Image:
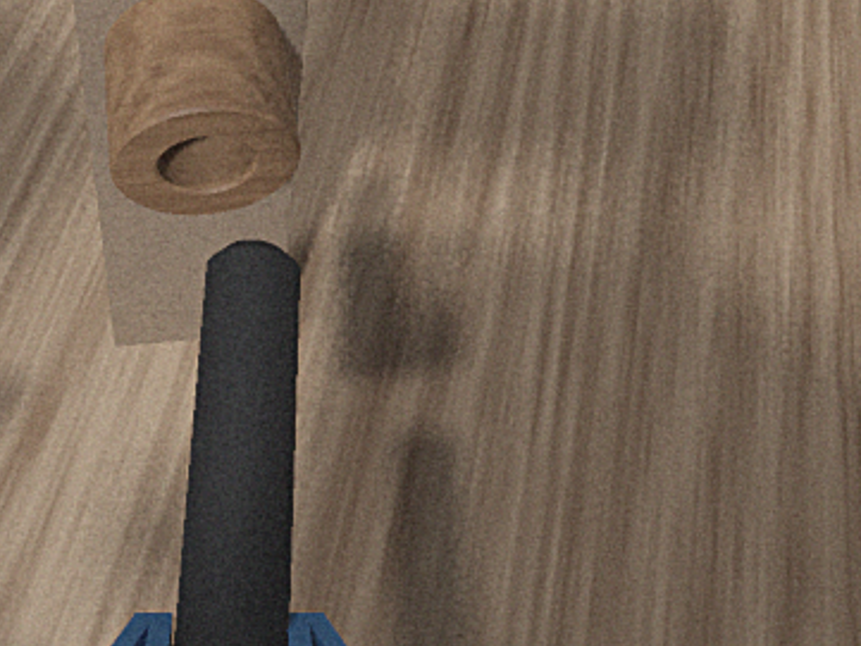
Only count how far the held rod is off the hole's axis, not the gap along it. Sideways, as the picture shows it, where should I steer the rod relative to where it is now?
Further left
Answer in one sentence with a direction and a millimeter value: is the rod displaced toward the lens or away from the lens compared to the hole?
It is displaced 3.5 mm away from the lens.
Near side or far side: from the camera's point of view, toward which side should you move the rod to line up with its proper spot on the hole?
Near side
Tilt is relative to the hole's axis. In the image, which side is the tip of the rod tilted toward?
Right
